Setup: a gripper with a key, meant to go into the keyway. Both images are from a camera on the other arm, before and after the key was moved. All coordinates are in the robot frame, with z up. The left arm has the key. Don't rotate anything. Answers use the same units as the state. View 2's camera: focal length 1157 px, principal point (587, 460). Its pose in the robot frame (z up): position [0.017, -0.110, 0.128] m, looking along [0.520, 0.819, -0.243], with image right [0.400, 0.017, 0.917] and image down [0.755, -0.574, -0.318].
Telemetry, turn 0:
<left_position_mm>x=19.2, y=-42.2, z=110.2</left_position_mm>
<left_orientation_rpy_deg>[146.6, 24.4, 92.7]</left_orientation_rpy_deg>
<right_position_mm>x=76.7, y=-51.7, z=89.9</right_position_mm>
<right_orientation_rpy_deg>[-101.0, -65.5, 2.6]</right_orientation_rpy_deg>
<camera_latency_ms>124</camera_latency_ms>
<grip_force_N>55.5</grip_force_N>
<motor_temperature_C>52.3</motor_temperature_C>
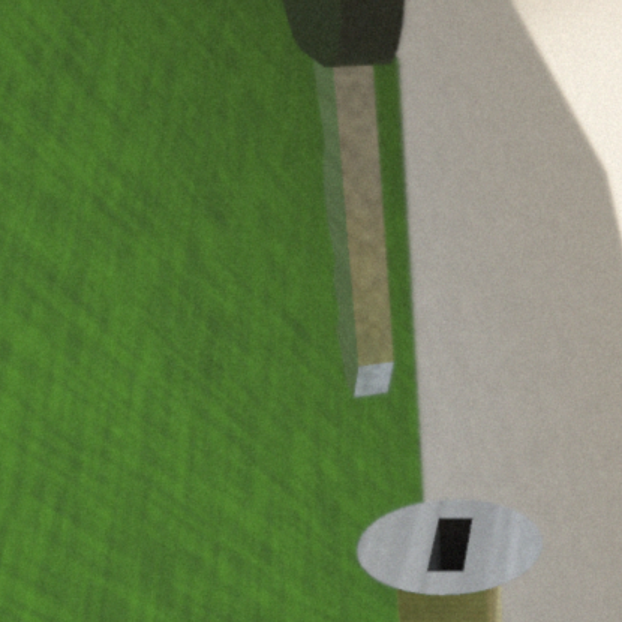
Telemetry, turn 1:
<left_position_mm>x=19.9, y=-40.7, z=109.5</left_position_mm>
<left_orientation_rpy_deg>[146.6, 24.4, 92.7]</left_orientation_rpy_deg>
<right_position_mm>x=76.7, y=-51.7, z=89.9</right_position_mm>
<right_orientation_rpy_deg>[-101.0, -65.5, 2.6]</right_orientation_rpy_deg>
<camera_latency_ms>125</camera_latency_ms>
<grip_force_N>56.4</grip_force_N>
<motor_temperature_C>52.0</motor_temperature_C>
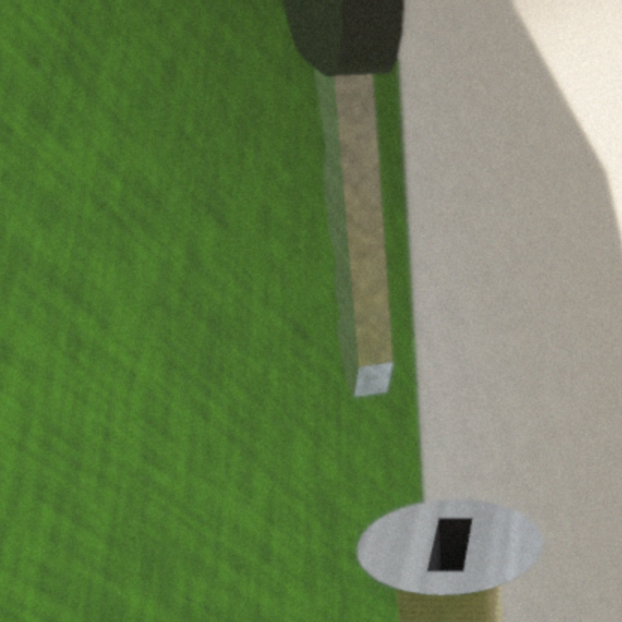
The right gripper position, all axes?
x=76.7, y=-51.7, z=89.9
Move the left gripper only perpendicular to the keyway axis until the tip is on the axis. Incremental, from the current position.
x=2.1, y=0.1, z=4.6
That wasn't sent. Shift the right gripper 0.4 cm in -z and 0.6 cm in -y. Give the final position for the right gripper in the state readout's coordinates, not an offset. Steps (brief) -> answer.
Now at x=76.7, y=-51.7, z=89.9
Move by x=0.0, y=-6.0, z=-4.0
x: 76.7 + 0.0 = 76.7
y: -51.7 - 6.0 = -57.7
z: 89.9 - 4.0 = 85.9
So: x=76.7, y=-57.7, z=85.9
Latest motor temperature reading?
52.0 C
